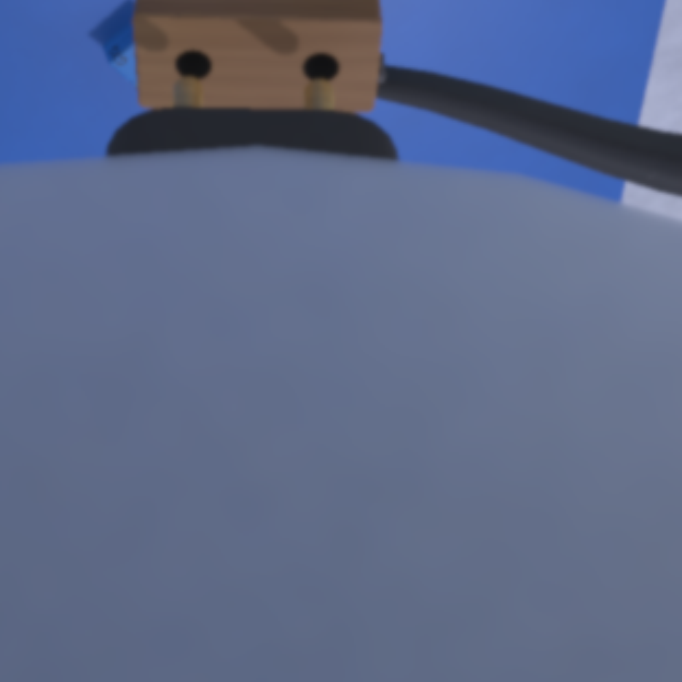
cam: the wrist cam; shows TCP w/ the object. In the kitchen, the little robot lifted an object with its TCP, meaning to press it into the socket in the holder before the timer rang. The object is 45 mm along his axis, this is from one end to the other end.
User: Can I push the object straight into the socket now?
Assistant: Yes. It's lined up and straight, so guide it straight in.
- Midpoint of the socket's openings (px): (257, 66)
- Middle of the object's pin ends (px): (253, 88)
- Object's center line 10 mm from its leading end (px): (253, 131)
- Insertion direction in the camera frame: [-0.01, -0.70, 0.71]
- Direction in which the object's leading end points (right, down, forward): [-0.01, -0.70, 0.71]
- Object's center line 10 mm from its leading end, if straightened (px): (253, 131)
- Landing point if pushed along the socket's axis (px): (254, 68)
